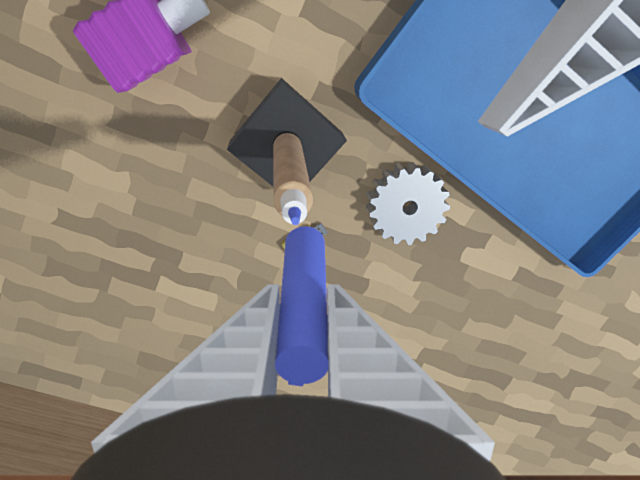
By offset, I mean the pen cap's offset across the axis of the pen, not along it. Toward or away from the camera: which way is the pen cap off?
Away from the camera
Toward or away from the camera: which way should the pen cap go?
Toward the camera
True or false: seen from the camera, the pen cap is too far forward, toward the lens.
False
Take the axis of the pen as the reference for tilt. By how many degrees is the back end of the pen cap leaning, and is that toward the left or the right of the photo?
5°, toward the left.
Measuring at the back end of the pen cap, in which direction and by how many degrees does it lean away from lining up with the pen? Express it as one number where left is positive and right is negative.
+5°
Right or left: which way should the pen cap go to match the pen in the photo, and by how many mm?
Left, 2.2 mm
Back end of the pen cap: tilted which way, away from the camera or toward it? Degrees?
Away from the camera, 8°
